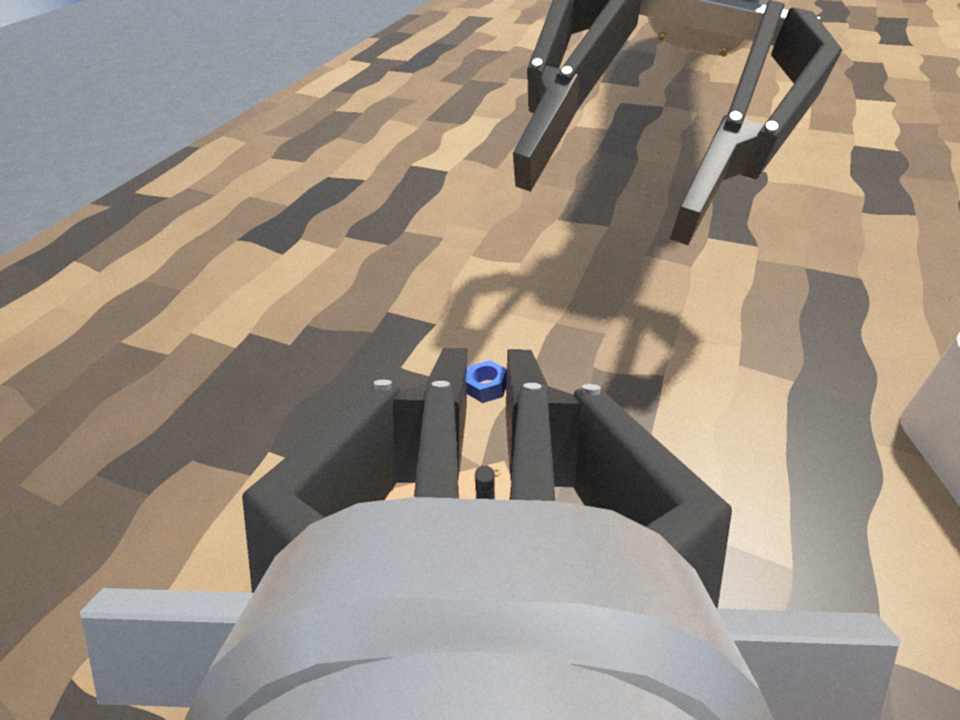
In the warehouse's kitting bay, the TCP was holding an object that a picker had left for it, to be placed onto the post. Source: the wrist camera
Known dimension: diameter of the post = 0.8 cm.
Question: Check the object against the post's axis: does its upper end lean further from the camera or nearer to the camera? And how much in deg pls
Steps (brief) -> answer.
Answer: If it were straight, the object would be seen about 43° from end-on
It's seen about 47° from end-on
Its upper end leans 47 - 43 = 4° further from the camera, so its leading end points nearer to the camera
=> 4° further

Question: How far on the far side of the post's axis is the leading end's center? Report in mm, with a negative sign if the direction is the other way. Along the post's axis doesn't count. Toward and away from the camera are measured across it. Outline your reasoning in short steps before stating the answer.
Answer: Leading end at (487, 388), post at (484, 473)
Gap along the axis ≈ 39.8 mm
Pushed straight on, it lands at (489, 458)
Its miss has a component of 14.3 px further from the camera
Scale that way ≈ 2.15 px/mm
Offset = 14.3 / 2.15 = 6.7 mm
=> +6.7

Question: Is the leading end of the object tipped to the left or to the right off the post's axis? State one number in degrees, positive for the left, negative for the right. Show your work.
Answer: Leading end at (487, 388)
10 mm back along its center line: (483, 367)
If it were straight, that would be at (487, 368)
The difference has a component of 3.3 px to the left
At about 3.03 px/mm, that's 3.3 / 3.03 = 1.1 mm
Its upper end leans asin(1.1 / 10) = 6° that way, so its leading end points to the right
=> -6

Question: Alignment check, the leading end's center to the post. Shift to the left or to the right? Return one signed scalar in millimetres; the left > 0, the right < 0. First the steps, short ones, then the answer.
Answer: Leading end at (487, 388), post at (484, 473)
Gap along the axis ≈ 39.8 mm
Pushed straight on, it lands at (489, 458)
Its miss has a component of 4.8 px to the right
Scale that way ≈ 2.61 px/mm
Offset = 4.8 / 2.61 = 1.8 mm
=> +1.8

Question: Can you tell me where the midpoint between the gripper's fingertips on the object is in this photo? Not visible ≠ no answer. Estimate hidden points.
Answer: (486, 381)

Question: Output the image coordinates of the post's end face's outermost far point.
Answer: (484, 465)

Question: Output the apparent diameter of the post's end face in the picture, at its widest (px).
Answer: 20

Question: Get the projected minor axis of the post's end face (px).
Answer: 17

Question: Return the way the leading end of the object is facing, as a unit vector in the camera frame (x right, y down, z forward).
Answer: [0.15, 0.76, 0.64]

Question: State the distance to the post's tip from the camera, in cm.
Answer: 23.0 cm
